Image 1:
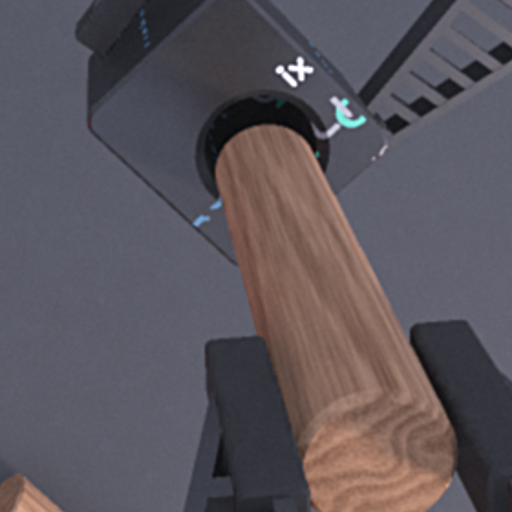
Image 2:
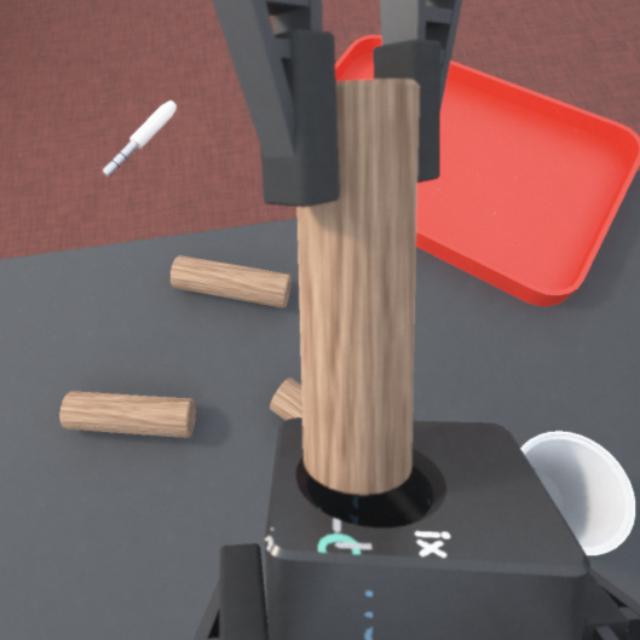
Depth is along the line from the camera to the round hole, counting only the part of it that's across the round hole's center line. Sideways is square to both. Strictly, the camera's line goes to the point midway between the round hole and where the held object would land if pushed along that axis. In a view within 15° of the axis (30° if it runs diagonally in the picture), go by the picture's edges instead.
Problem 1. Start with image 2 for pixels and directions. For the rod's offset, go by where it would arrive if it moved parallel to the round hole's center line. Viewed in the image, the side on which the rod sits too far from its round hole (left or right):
Left
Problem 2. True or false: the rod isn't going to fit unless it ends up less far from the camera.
True
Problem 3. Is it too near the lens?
No
